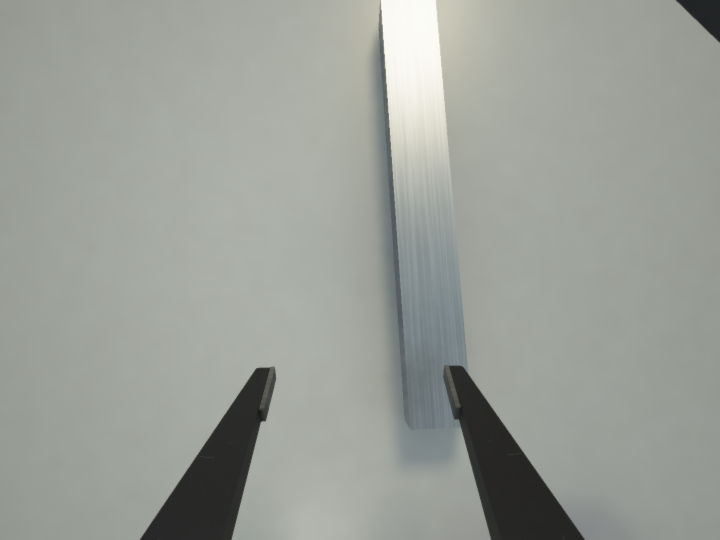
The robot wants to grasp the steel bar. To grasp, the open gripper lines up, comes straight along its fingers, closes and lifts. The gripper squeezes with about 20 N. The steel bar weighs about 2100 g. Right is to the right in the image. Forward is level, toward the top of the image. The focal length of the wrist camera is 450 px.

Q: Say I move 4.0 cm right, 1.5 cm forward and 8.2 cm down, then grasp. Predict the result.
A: It swings in the fingers, since they grip too far from its center of mass.
